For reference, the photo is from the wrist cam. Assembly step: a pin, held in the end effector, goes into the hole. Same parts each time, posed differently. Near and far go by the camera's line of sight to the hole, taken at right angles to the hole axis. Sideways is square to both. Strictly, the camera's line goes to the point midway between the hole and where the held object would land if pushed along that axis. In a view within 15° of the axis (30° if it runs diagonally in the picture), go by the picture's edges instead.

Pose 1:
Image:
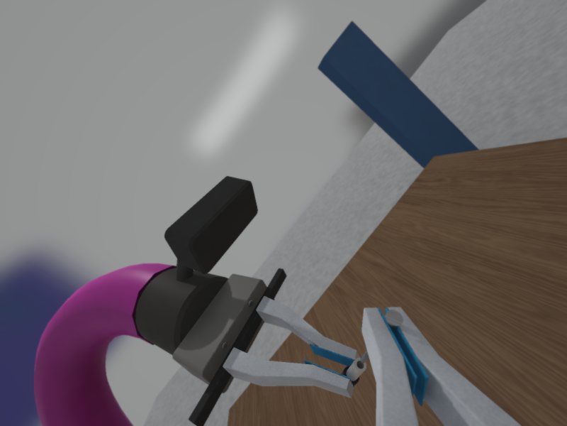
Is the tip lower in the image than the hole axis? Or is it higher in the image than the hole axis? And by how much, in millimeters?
1 mm higher
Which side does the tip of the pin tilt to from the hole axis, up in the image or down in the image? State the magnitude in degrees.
0°
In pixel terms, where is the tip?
[361, 362]
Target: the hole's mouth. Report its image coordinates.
[360, 364]
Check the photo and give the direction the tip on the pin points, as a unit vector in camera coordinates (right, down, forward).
[0.02, 0.71, 0.71]

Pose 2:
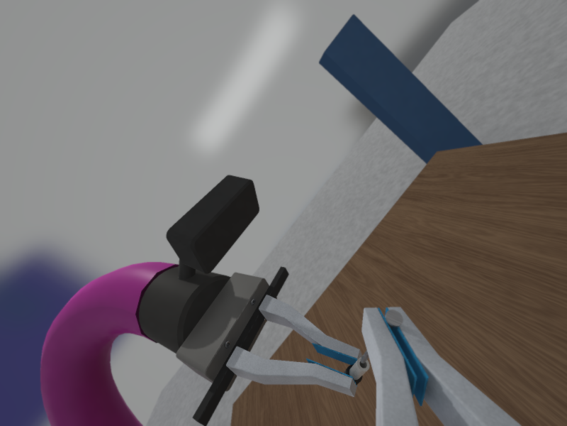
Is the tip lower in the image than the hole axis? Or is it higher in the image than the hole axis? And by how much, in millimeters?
1 mm higher
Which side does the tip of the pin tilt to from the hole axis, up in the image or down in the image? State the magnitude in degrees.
1° down
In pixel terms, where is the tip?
[361, 362]
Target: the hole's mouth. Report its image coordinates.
[363, 364]
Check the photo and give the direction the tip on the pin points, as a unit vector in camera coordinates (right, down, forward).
[0.02, 0.71, 0.71]

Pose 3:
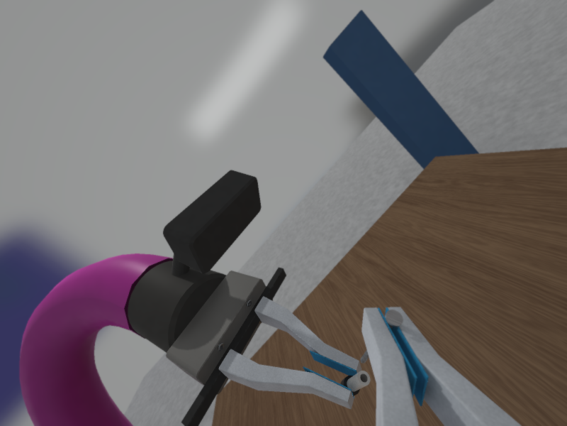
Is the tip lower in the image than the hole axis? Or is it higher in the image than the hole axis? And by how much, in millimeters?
7 mm higher
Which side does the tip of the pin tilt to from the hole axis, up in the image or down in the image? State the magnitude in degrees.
2° down
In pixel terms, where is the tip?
[361, 362]
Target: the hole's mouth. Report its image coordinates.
[363, 377]
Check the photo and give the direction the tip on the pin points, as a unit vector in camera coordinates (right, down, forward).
[0.02, 0.71, 0.71]

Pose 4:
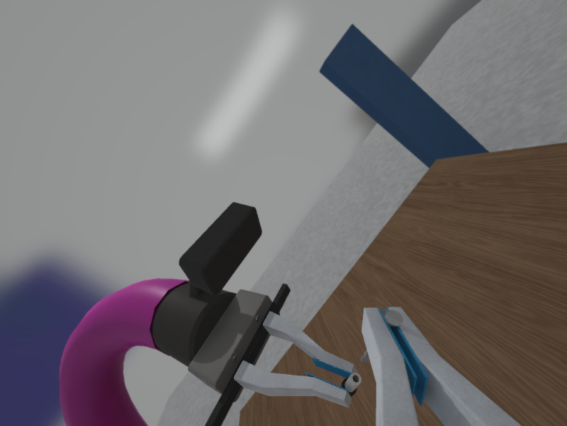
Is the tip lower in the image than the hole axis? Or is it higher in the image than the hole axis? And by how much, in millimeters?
2 mm higher
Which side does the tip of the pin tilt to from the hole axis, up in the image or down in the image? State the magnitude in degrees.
0°
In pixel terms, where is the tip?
[361, 362]
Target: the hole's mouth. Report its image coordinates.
[355, 378]
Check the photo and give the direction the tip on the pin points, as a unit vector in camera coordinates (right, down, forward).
[0.02, 0.71, 0.71]

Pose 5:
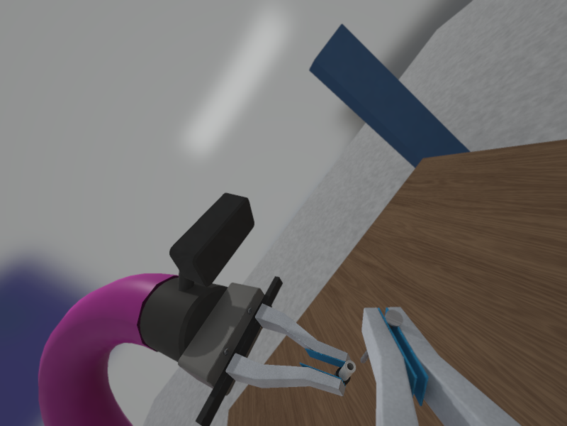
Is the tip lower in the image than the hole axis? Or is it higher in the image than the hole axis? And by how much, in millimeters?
2 mm lower
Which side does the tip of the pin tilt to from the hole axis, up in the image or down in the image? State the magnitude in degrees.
0°
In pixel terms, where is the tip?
[361, 362]
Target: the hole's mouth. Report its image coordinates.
[350, 366]
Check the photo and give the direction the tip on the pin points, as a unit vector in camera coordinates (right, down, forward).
[0.02, 0.71, 0.71]

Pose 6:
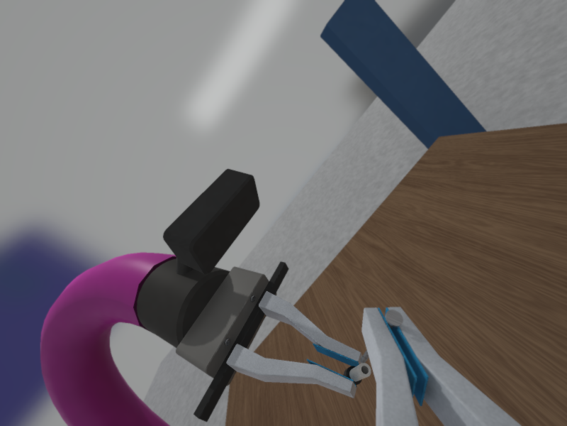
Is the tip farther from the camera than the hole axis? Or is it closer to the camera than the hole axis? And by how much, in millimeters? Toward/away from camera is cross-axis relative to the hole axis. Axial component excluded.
1 mm closer
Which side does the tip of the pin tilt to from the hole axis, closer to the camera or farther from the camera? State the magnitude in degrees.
0°
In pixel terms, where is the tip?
[361, 362]
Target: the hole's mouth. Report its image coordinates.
[364, 369]
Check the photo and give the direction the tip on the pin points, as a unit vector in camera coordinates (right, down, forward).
[0.02, 0.71, 0.71]

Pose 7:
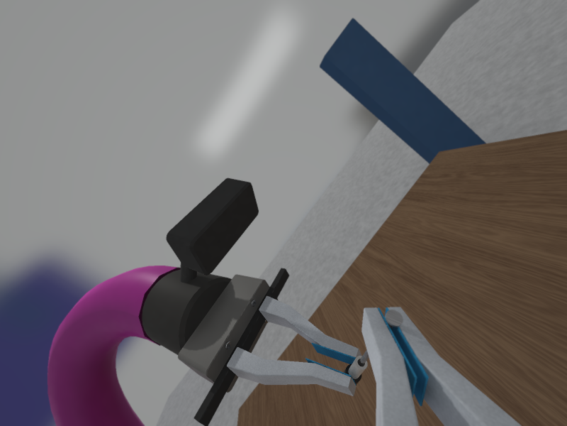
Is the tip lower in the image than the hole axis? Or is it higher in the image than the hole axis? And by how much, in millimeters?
0 mm
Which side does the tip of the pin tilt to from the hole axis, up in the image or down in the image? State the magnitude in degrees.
0°
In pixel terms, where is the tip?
[361, 362]
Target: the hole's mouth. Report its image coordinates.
[361, 362]
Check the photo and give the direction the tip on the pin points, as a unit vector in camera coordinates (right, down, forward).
[0.02, 0.71, 0.71]
